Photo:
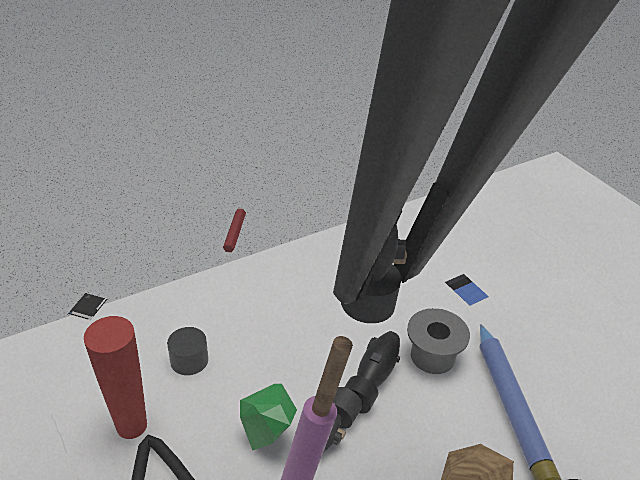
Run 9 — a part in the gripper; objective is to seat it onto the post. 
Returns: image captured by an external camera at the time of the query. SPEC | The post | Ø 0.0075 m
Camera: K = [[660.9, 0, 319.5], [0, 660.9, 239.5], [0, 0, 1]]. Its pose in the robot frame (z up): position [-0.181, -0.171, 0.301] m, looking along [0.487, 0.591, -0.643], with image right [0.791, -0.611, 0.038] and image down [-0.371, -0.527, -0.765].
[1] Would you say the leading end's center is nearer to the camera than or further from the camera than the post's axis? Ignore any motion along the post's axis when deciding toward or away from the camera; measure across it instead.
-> further
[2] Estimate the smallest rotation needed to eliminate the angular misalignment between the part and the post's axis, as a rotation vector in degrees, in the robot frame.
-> [3, 6, 0]
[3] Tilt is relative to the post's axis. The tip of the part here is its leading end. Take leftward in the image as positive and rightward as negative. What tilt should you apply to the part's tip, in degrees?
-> 6°
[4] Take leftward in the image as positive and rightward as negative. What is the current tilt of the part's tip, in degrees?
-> -6°
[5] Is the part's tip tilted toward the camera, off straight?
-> No.
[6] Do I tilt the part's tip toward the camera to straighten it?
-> Yes.
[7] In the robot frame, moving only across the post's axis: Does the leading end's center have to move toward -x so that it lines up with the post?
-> yes
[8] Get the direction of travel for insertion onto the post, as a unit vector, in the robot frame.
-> [-0.13, 0.10, -0.99]
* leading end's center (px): [367, 303]
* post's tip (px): [343, 343]
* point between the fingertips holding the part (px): [376, 284]
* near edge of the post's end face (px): [340, 350]
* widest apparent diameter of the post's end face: 20 px
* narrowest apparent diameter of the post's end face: 15 px
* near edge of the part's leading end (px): [361, 322]
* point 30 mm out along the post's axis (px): [362, 286]
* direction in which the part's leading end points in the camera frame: [-0.09, 0.76, 0.65]
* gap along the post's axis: 21.5 mm
